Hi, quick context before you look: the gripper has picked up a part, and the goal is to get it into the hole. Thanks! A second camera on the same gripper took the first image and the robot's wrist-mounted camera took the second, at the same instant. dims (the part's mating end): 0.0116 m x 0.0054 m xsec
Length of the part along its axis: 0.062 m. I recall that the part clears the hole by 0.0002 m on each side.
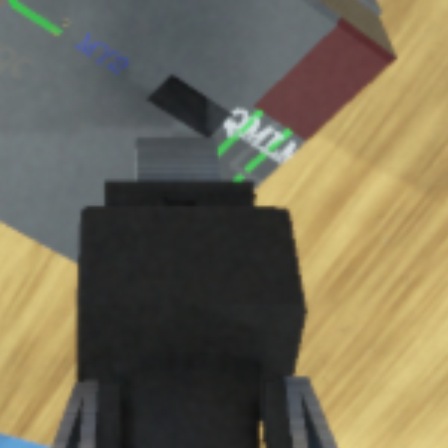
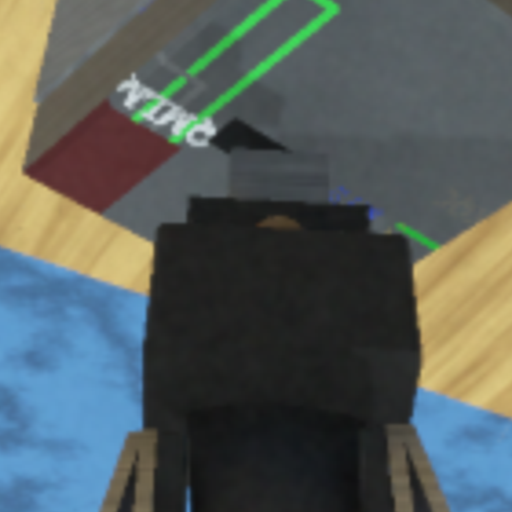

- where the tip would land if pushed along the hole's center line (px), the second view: x=278, y=132
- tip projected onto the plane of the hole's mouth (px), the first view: x=172, y=127
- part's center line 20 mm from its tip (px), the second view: x=276, y=298

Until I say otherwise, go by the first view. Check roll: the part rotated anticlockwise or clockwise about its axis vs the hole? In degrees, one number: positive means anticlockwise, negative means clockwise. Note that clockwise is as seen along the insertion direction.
37

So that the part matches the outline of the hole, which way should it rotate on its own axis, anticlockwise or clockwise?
clockwise
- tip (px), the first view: x=175, y=150

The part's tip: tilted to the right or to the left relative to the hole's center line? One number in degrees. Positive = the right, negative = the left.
1

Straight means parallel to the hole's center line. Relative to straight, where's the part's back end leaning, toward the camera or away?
It's leaning away from the camera.

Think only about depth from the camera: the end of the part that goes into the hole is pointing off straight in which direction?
Toward the camera

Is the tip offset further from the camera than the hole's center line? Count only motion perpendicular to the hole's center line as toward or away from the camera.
yes
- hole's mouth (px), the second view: x=257, y=151
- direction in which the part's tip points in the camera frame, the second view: [0.02, -0.54, 0.84]
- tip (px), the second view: x=277, y=166

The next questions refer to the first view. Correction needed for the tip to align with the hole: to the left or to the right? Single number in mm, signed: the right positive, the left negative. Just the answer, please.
2.9

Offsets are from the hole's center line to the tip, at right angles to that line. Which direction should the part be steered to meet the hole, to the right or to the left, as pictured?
It should be steered to the right.
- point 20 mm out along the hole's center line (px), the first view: x=200, y=199
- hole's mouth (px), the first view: x=190, y=107
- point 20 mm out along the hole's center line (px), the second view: x=251, y=286
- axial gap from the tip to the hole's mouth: 5.5 mm
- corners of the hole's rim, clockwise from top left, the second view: x=205, y=140, x=235, y=117, x=308, y=161, x=278, y=183
